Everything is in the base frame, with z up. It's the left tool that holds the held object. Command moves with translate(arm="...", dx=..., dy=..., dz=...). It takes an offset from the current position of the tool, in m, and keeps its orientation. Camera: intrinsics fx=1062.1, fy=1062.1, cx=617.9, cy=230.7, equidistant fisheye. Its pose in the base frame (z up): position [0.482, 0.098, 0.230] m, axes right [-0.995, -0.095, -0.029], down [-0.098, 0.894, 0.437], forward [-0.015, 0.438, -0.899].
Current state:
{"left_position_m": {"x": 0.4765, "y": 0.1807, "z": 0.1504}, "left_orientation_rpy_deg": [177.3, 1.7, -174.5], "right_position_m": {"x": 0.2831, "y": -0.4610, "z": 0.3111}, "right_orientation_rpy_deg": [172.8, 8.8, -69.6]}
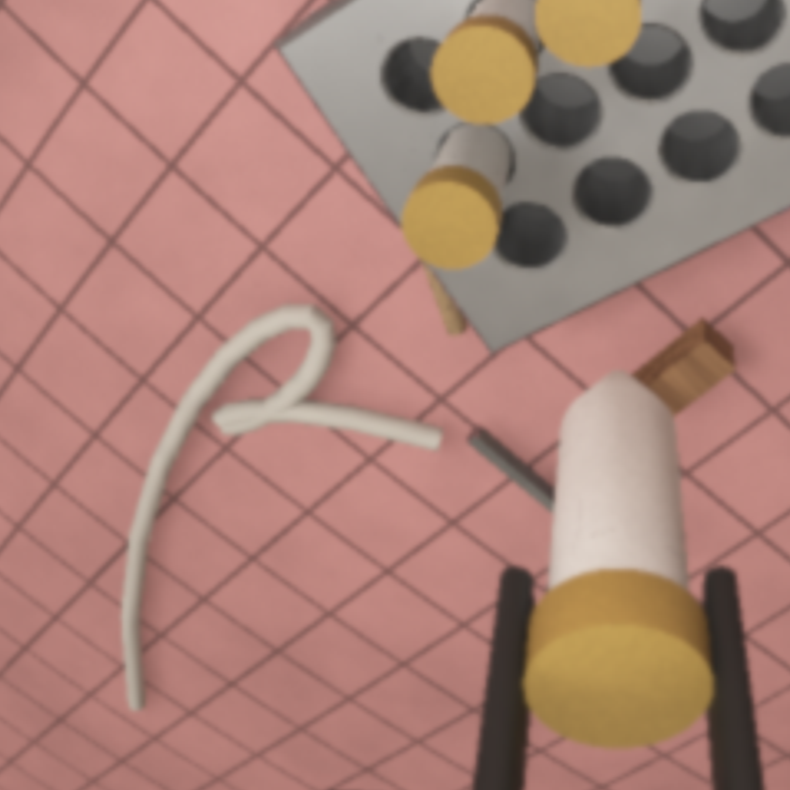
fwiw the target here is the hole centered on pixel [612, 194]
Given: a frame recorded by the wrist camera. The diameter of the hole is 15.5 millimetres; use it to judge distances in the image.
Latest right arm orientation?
[172.8, 8.8, -69.6]
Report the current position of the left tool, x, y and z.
{"x": 0.4765, "y": 0.1807, "z": 0.1504}
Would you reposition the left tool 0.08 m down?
translate(arm="left", dx=0.0000, dy=0.0000, dz=-0.0800)
